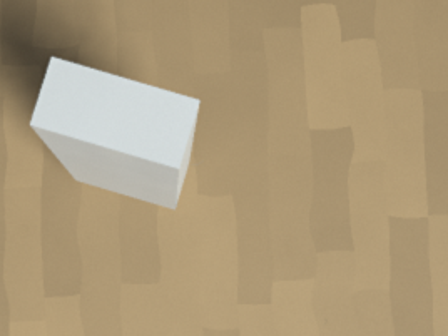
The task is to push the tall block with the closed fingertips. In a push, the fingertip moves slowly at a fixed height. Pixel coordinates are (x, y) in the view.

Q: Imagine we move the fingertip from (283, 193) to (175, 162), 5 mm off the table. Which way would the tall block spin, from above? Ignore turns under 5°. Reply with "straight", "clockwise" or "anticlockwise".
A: anticlockwise
